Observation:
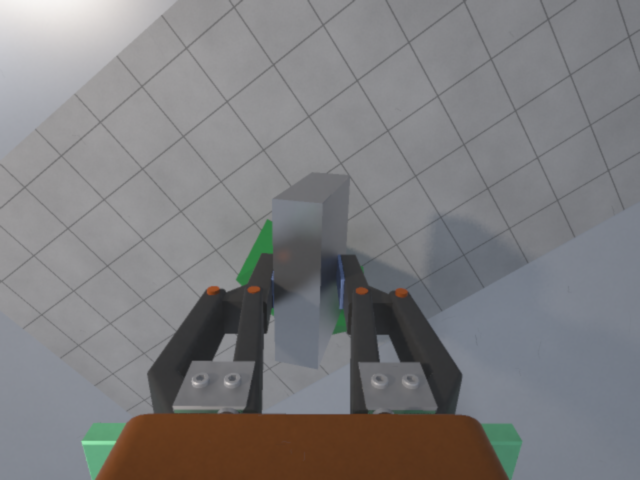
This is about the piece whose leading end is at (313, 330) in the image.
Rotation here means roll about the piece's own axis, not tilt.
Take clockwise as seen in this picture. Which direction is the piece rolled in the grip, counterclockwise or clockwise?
Clockwise
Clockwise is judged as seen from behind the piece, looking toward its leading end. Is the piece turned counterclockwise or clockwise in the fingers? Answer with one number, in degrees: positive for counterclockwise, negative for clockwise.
-16
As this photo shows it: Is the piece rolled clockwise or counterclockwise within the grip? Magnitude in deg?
16 degrees clockwise
